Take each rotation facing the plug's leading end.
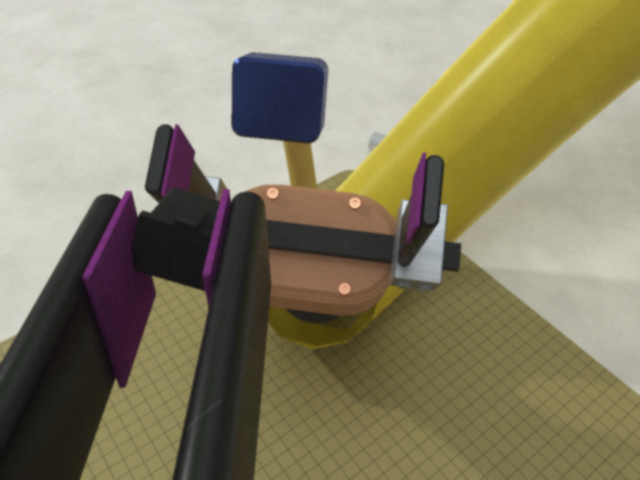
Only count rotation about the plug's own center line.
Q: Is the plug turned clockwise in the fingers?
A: No
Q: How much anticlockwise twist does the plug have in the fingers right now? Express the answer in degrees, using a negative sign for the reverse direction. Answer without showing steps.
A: 19
